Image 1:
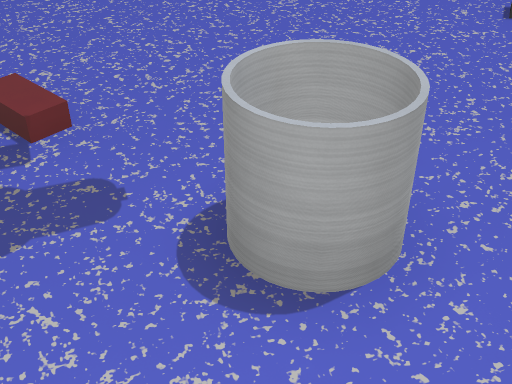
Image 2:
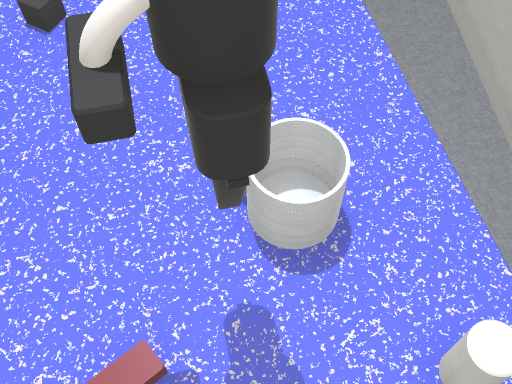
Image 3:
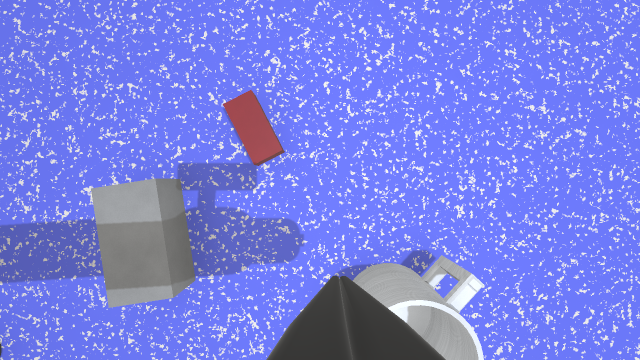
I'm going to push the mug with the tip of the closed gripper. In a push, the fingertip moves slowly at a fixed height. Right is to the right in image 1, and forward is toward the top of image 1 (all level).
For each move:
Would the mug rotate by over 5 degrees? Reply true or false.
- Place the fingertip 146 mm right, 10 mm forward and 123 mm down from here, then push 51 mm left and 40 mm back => false
